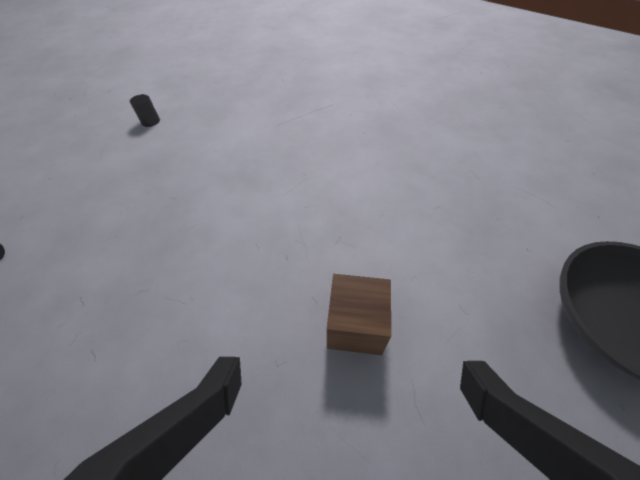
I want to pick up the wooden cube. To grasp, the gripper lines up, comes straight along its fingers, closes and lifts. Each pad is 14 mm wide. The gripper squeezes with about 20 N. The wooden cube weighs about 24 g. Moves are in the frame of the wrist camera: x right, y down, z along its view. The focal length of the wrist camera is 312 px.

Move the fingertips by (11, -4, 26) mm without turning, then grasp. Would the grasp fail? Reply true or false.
true
